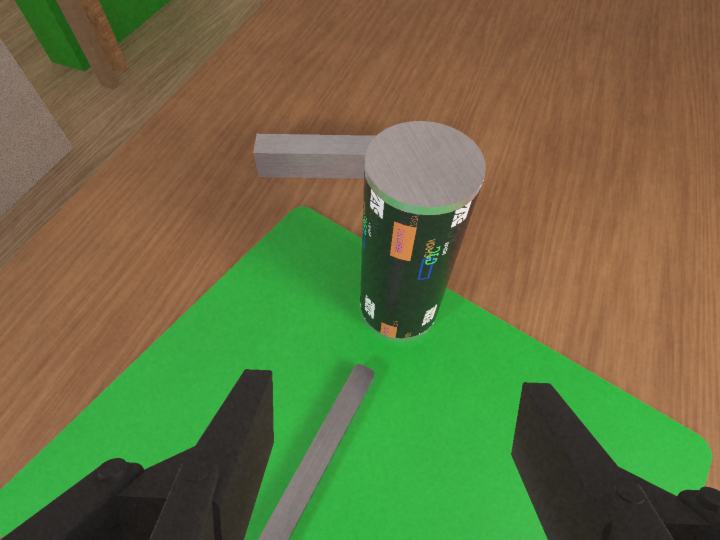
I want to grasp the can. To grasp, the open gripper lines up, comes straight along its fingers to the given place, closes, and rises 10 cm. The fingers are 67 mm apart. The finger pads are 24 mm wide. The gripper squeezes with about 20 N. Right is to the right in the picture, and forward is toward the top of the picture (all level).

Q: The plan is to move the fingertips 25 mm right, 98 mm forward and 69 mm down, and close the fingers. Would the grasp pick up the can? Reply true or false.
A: true

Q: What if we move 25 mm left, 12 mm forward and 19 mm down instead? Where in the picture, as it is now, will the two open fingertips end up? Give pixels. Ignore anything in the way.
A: (207, 387) and (413, 397)

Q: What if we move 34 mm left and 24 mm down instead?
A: (176, 429) and (385, 439)

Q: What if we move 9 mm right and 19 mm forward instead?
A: (311, 346) and (536, 356)

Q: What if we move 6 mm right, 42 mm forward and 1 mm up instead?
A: (304, 276) and (511, 285)
